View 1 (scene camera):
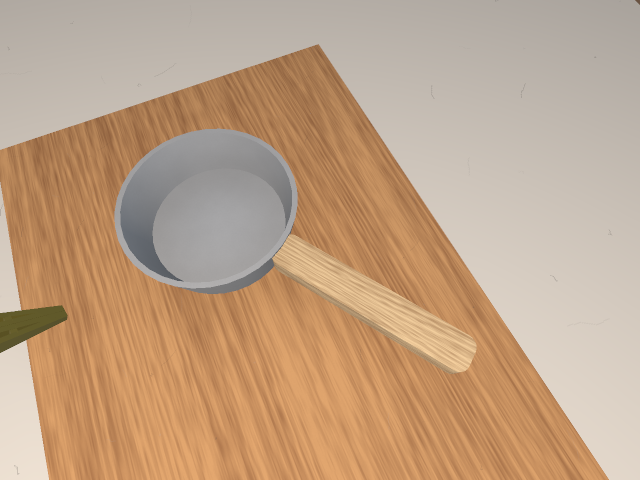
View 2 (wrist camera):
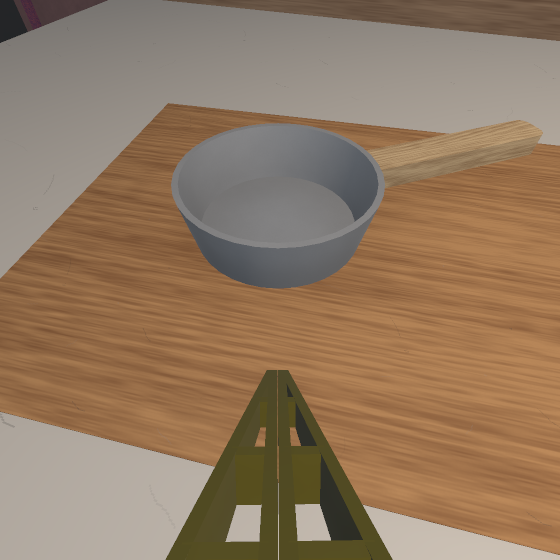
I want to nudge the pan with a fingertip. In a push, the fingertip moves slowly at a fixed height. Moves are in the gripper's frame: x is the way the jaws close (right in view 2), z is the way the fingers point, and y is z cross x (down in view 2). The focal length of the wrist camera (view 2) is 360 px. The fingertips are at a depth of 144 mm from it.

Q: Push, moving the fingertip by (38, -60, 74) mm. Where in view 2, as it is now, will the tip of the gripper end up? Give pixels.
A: (342, 218)

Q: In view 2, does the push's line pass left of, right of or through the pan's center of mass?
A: Right of it

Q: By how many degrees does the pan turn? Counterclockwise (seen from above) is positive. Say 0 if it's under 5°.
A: 21

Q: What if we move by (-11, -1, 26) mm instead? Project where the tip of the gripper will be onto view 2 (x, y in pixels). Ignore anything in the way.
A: (254, 349)

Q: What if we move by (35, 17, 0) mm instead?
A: (363, 414)

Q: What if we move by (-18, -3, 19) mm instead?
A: (237, 349)

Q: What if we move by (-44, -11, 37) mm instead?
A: (187, 321)
